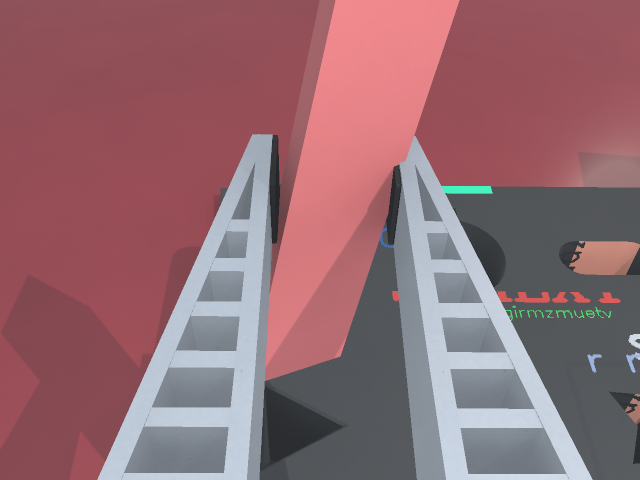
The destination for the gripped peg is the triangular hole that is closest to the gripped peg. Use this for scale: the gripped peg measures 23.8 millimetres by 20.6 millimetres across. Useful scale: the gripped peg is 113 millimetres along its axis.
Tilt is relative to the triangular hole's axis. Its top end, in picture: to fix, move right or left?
left
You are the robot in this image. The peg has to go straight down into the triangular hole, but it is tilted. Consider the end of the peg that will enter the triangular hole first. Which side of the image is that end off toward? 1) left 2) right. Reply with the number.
1
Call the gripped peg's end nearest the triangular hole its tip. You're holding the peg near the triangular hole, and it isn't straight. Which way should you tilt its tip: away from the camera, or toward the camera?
away
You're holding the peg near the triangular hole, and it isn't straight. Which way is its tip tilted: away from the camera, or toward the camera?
toward
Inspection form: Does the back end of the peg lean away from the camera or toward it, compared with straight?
The back end leans 6° away from the camera.
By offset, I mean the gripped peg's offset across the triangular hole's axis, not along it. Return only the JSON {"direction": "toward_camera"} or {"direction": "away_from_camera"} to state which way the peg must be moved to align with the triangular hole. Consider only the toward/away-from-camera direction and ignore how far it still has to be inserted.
{"direction": "toward_camera"}
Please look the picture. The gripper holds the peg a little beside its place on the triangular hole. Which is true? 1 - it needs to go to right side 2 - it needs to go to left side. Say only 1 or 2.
1
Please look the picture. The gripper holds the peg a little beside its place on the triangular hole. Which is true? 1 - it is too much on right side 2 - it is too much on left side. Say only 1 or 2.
2
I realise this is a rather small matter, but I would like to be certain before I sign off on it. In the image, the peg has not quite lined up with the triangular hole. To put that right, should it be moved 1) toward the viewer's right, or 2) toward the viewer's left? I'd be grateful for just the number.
1
